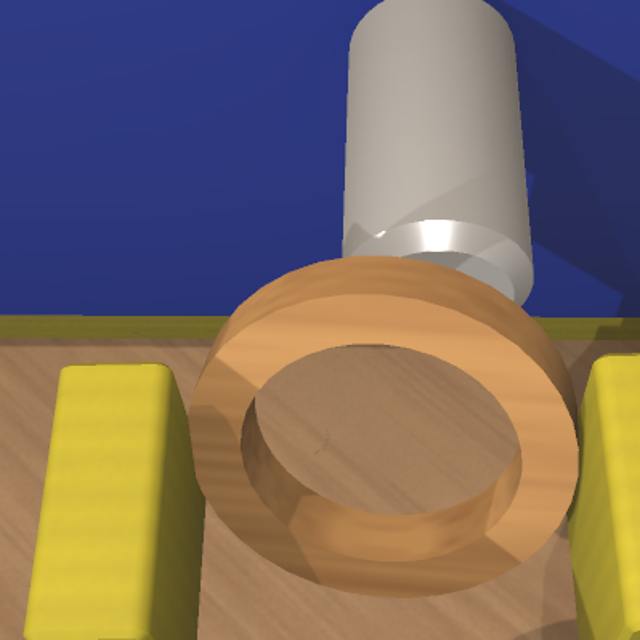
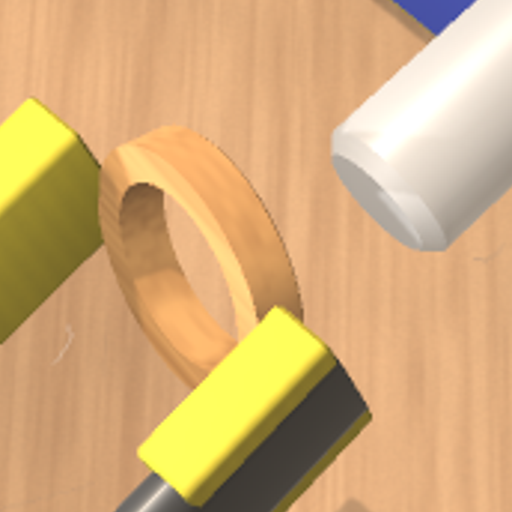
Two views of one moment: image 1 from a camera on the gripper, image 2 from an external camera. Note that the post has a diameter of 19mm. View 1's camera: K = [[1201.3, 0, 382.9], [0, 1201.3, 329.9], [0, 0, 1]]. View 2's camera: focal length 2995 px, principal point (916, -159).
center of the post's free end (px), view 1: (437, 298)
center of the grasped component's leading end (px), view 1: (387, 415)
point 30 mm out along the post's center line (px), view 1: (445, 587)
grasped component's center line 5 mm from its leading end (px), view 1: (380, 453)
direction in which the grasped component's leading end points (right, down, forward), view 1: [0.11, -0.56, 0.82]
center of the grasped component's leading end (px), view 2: (221, 255)
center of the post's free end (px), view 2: (376, 202)
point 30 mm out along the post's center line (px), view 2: (180, 385)
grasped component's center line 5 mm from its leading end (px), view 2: (183, 274)
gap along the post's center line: 17.6 mm
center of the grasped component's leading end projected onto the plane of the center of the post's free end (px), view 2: (337, 149)
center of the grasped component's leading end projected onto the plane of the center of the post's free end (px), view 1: (388, 253)

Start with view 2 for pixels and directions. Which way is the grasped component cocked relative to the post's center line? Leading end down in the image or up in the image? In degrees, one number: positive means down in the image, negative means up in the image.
+15

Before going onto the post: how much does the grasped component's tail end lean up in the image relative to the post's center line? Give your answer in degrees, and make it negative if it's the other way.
+15

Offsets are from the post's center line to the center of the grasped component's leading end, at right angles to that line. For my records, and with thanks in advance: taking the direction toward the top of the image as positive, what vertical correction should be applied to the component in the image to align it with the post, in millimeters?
-7.6 mm

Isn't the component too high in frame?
Yes

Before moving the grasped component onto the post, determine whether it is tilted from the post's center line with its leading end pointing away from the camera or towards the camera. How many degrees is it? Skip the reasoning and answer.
16° away

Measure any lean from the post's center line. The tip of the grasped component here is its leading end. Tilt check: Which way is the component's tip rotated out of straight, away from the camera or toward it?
The tip is rotated 16° away from the camera.

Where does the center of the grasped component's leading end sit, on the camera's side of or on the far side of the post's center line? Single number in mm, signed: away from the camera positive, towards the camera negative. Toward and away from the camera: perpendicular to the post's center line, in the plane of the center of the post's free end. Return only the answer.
-4.1

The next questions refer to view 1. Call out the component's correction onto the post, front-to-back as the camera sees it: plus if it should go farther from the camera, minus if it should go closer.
+7.2 mm

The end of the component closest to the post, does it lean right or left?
It leans right.

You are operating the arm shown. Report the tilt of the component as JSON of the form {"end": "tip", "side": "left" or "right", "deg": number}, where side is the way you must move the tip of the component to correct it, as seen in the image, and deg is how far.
{"end": "tip", "side": "left", "deg": 6}
